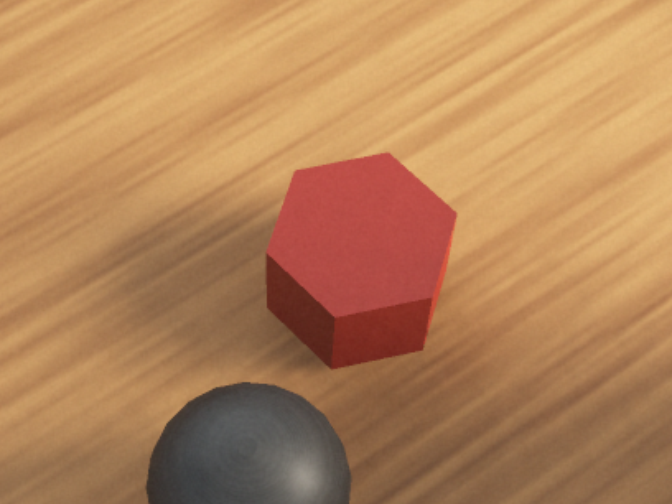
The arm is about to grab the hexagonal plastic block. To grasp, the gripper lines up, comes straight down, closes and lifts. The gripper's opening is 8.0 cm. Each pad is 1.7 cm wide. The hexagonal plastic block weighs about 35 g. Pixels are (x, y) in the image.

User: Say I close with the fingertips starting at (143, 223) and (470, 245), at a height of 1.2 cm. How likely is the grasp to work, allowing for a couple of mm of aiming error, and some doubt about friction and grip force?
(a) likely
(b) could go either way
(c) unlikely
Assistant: a
